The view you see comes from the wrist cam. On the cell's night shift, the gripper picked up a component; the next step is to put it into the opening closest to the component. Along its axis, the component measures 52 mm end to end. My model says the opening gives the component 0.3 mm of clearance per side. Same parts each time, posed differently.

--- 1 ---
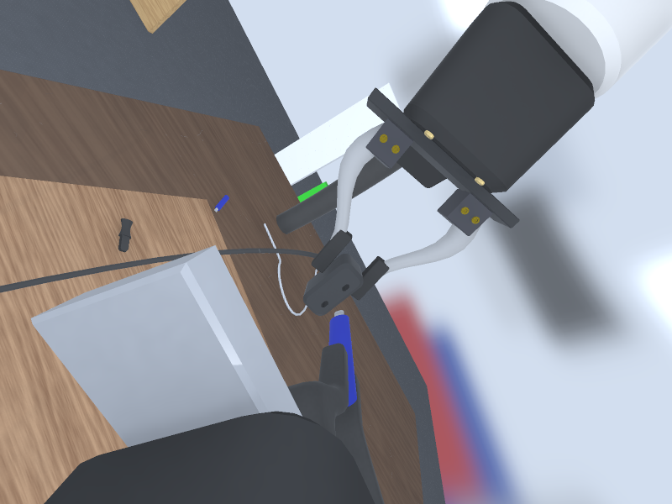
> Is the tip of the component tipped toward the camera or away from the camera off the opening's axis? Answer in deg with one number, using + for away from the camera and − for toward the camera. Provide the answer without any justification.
1
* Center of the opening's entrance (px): [345, 287]
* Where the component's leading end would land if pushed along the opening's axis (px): [338, 286]
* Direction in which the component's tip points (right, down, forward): [0.00, -0.26, 0.97]

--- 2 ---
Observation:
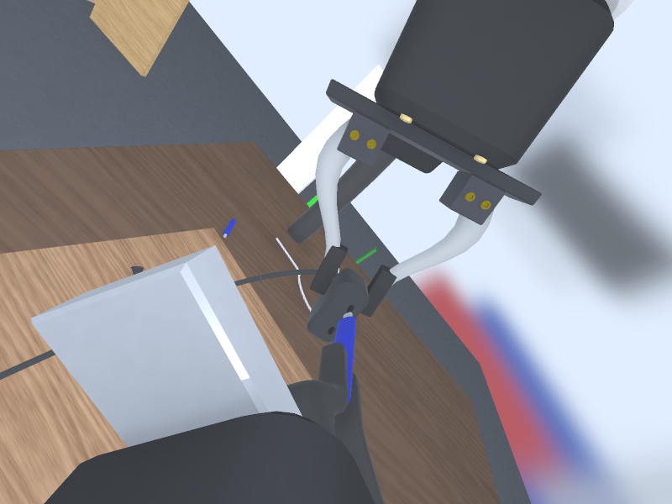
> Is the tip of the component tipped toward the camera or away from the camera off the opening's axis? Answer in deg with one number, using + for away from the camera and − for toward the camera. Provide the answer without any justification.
4
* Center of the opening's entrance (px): [350, 309]
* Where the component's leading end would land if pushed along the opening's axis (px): [347, 304]
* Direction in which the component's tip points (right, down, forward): [0.11, -0.24, 0.97]

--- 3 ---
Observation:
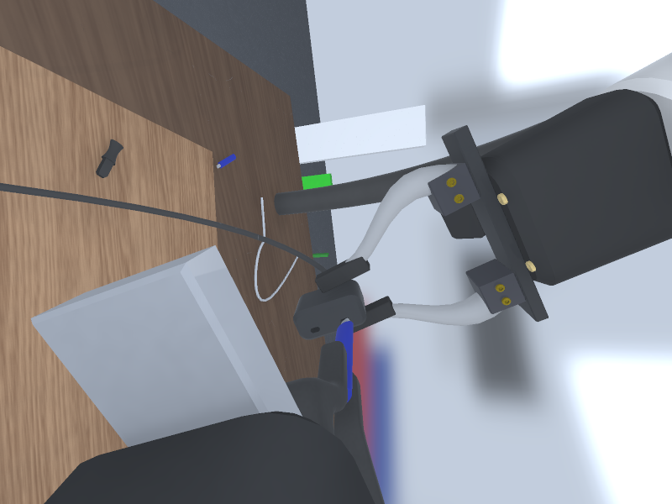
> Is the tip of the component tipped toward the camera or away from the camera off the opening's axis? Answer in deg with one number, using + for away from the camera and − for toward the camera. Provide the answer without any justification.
8
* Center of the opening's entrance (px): [344, 320]
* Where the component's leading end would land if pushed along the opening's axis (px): [345, 312]
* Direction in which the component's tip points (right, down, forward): [0.07, -0.16, 0.98]
